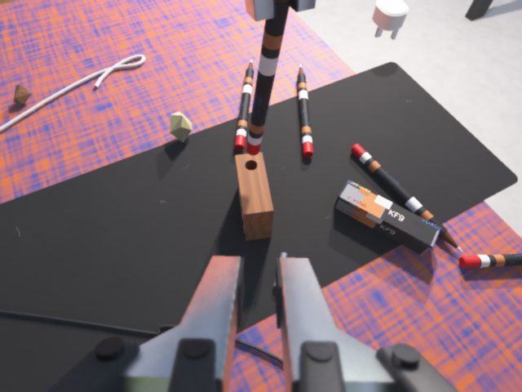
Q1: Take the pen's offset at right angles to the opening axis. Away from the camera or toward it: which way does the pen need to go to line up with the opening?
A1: away
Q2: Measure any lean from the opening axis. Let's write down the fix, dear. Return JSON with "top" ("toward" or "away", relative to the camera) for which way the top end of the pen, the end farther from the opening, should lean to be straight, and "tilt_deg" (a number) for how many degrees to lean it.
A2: {"top": "away", "tilt_deg": 2.8}
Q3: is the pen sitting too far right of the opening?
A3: yes
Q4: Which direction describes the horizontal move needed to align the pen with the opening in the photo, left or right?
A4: Left
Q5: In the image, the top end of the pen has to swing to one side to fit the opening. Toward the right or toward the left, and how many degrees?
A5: Toward the left, 6.8°
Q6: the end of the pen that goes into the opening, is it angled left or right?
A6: left
